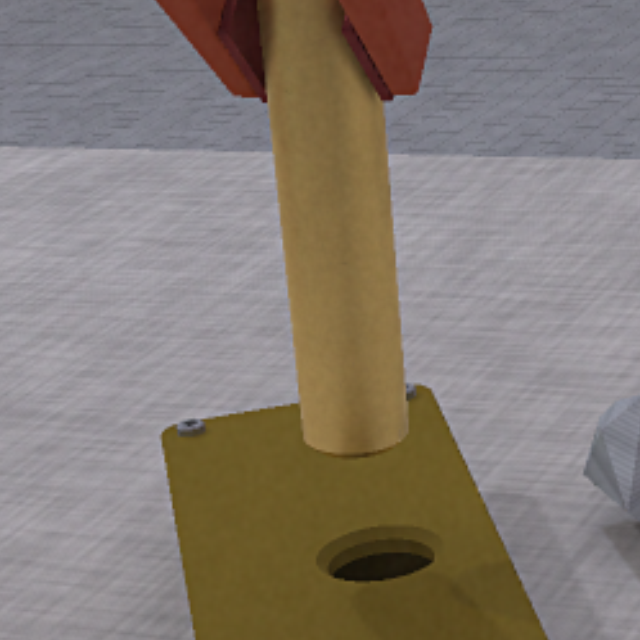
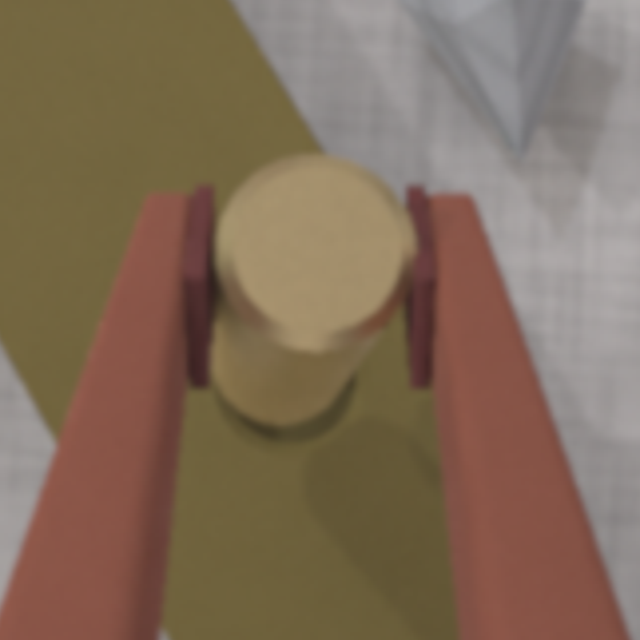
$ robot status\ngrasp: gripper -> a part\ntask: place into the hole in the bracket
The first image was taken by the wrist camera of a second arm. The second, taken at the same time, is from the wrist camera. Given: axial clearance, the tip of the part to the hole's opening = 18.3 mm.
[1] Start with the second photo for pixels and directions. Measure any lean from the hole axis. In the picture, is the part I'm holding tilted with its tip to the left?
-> Yes

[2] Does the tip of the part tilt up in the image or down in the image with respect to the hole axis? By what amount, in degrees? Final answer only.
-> 0°
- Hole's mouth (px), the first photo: (379,552)
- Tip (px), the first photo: (356,440)
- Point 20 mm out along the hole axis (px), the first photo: (361,429)
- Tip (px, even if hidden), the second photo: (279,358)
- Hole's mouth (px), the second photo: (290,377)
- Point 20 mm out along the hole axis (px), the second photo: (288,356)
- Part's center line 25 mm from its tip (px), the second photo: (290,326)
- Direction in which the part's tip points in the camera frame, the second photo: [-0.06, 0.19, 0.98]
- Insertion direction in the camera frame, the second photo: [0.00, 0.19, 0.98]
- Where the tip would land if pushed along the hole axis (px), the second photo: (282,377)
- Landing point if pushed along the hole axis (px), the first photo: (373,552)

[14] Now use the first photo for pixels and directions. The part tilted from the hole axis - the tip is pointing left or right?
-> Left

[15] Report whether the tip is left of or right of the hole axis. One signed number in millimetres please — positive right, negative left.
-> -1.0

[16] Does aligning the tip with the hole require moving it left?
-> No
